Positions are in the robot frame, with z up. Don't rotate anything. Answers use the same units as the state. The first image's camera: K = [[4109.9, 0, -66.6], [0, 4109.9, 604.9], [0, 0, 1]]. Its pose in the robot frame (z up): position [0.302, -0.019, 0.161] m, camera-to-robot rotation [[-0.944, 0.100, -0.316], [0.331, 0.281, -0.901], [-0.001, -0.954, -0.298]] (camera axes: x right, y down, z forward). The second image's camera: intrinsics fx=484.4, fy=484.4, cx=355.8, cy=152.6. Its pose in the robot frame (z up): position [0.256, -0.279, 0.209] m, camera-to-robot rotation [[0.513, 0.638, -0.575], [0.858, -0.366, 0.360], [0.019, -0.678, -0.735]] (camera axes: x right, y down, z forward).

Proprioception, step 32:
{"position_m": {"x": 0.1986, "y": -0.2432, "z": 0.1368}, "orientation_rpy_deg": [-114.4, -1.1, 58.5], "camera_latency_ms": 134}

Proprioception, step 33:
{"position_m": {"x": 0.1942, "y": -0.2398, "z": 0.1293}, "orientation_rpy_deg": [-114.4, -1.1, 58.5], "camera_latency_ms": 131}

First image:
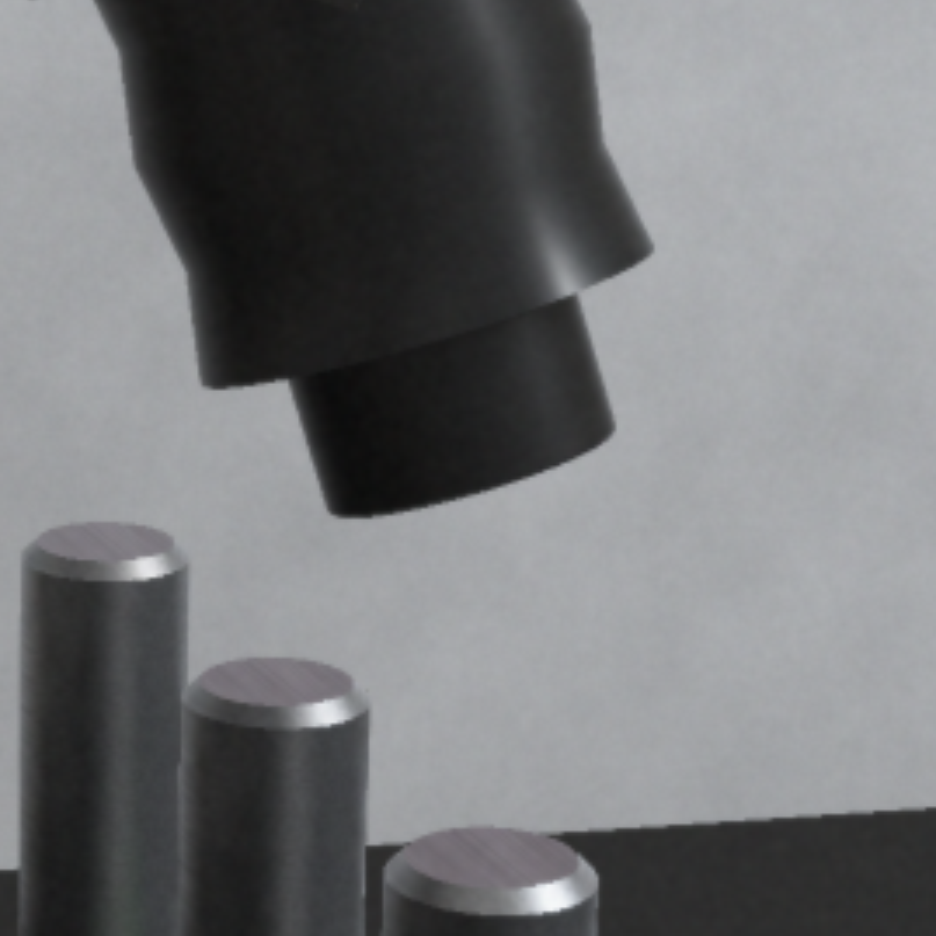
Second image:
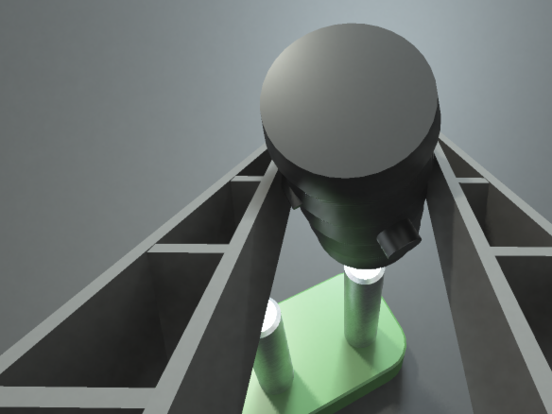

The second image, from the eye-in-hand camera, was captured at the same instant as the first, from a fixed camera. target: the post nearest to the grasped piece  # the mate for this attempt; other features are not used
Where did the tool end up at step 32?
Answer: {"x": 0.1986, "y": -0.2432, "z": 0.1368}
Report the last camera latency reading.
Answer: 131 ms
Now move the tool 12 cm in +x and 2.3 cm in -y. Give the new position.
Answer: {"x": 0.3142, "y": -0.2628, "z": 0.1293}
